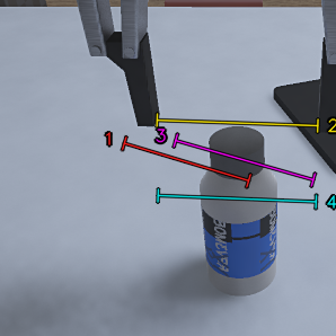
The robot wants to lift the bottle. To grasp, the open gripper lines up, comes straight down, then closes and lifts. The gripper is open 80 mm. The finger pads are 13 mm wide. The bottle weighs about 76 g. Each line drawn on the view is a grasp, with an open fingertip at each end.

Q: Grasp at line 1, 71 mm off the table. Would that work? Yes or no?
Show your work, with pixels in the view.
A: Open fingertips: (124, 143) and (248, 180)
Way in: a finger hits the bottle at (242, 152).
Answer: No
